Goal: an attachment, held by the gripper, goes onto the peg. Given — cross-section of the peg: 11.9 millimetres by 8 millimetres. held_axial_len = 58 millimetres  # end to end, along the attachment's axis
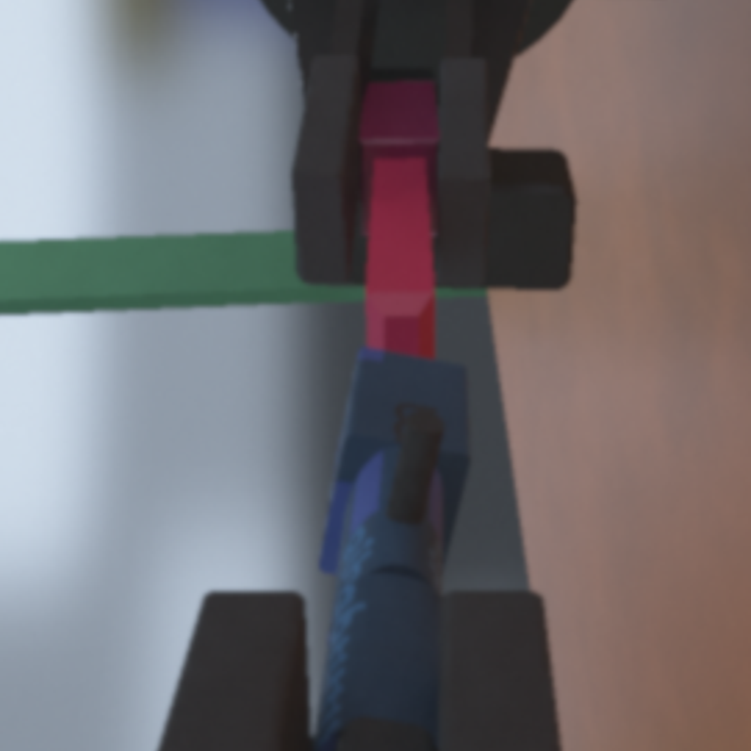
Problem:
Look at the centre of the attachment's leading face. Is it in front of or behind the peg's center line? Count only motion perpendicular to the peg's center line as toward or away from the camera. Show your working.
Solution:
Leading end at (400, 417), peg at (400, 346)
Gap along the axis ≈ 6.4 mm
Pushed straight on, it lands at (400, 385)
Its miss has a component of 38.2 px away from the viewer
Scale that way ≈ 7.56 px/mm
Offset = 38.2 / 7.56 = 5.1 mm
So: behind
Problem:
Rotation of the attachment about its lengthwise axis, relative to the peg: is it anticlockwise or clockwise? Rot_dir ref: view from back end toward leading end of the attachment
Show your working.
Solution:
Across its leading end, its midline runs from (346, 407) to (453, 426)
Matched to the peg, that would run from (345, 417) to (455, 417)
So it's rolled about 12° clockwise
So: clockwise
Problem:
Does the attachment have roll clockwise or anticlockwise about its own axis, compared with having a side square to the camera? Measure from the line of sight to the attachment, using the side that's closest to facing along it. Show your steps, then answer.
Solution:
Across its leading end, its midline runs from (346, 407) to (453, 426)
Square to the camera, that would run from (345, 413) to (454, 420)
So it's rolled about 7° clockwise
So: clockwise
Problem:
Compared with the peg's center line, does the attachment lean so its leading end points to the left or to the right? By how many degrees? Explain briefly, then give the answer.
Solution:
Leading end at (400, 417)
30 mm back along its center line: (384, 626)
If it were straight, that would be at (400, 626)
The difference has a component of 16.0 px to the left
At about 11.93 px/mm, that's 16.0 / 11.93 = 1.3 mm
Its back end leans asin(1.3 / 30) = 2° that way, so its leading end points to the right
So: 2 degrees right
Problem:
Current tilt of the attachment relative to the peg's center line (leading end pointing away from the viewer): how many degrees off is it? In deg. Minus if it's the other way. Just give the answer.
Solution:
0
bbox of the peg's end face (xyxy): [383, 315, 418, 377]
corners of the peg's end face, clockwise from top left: (383, 316), (417, 315), (418, 376), (384, 377)
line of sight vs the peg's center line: 30 degrees
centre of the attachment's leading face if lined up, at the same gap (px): (401, 377)
